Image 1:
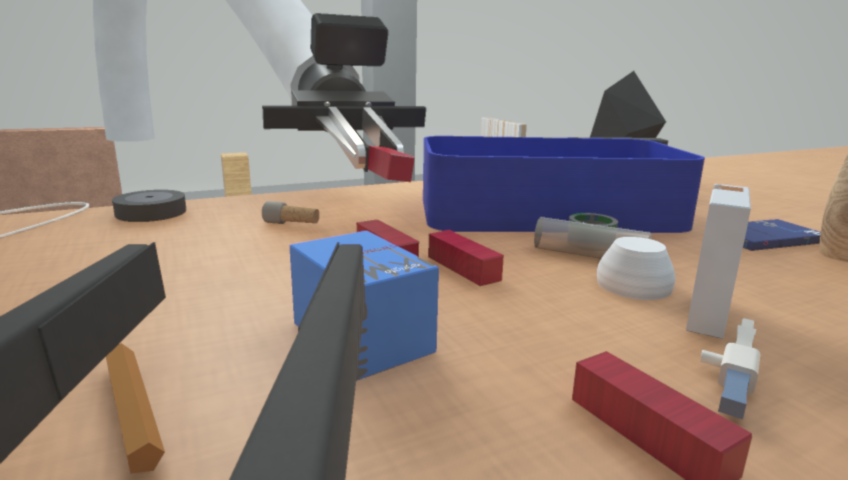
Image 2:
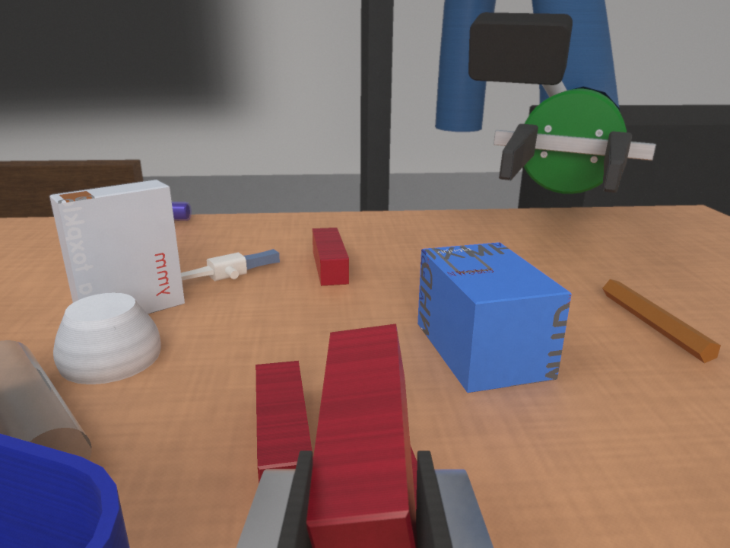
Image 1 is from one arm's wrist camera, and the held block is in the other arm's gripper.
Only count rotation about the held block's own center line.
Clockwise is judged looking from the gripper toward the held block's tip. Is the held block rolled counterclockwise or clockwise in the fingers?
counterclockwise

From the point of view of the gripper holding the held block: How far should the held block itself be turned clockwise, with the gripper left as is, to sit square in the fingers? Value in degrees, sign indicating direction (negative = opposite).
9
